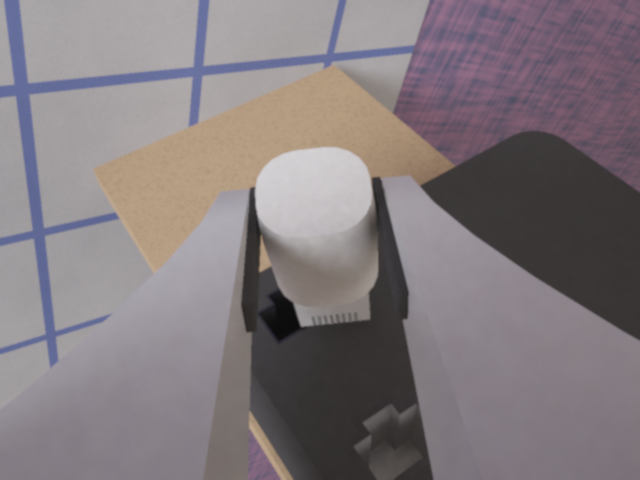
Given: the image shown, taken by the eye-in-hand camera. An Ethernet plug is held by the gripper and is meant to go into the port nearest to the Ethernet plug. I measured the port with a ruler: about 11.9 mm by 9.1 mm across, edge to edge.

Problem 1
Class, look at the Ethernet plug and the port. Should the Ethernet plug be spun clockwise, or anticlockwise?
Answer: anticlockwise
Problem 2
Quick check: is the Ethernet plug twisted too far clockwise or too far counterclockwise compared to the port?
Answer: clockwise
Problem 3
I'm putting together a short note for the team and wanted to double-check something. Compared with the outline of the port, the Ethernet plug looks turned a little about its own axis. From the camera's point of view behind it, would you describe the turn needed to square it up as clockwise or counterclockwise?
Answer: Counterclockwise
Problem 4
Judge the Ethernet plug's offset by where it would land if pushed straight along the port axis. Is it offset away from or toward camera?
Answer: Toward
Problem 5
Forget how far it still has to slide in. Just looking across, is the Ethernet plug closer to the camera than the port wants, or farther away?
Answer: closer
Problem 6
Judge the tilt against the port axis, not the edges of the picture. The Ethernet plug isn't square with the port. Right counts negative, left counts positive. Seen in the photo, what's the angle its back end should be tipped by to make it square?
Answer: -4°
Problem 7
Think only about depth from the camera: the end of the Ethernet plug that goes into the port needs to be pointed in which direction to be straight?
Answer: Toward the camera
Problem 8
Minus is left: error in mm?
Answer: 6.3 mm
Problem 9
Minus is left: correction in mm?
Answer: -6.3 mm
